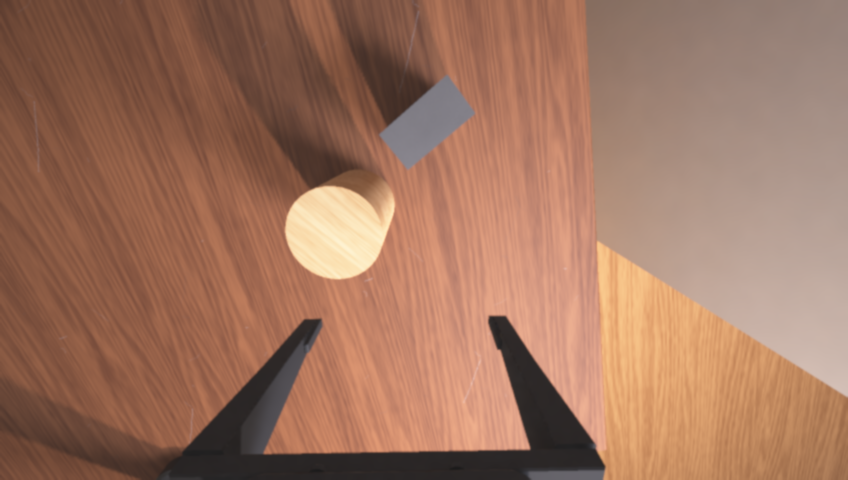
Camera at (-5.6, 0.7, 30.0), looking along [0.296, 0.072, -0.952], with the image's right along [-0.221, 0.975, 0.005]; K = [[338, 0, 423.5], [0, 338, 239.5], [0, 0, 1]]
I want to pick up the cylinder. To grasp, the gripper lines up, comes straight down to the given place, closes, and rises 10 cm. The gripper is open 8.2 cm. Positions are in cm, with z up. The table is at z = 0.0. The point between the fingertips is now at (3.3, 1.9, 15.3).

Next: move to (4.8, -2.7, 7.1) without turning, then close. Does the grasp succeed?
No
